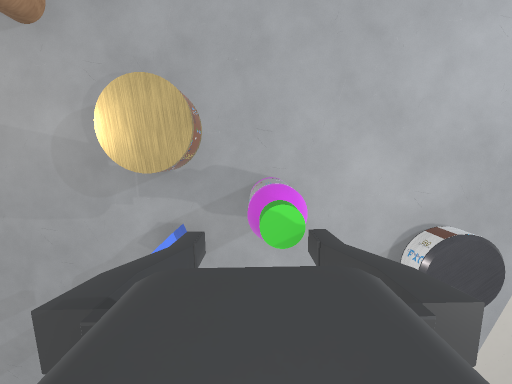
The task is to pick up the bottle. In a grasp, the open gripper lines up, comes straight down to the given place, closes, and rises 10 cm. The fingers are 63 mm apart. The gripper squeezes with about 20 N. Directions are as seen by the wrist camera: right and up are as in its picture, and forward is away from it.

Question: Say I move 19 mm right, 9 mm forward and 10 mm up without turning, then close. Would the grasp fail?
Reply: No.

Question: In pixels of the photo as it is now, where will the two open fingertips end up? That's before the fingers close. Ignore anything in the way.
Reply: (237, 224) and (333, 222)

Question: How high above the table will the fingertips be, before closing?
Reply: 93 mm
